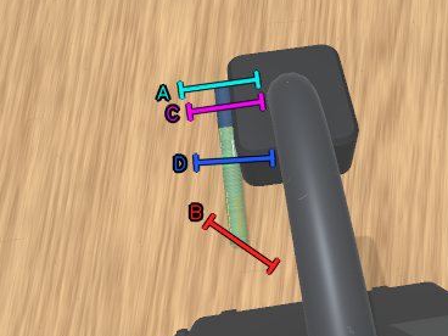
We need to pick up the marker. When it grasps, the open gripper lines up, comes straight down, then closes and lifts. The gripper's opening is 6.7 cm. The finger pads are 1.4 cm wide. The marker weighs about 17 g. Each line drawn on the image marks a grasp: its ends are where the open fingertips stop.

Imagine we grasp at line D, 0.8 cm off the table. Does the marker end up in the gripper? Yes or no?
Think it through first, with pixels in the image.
Open fingertips: [196, 162] and [272, 157]
Way in: clear.
The fingers overlap it by 0.8 cm from their tips.
Width at the pads: 1.5 cm
Once gripped, the pads press on it about 5° from head-on.
Weight: about 17 g
Center of mass: [230, 161], 0.1 cm horizontally from the middle of where it's gripped
The pads can hold that.
Answer: Yes
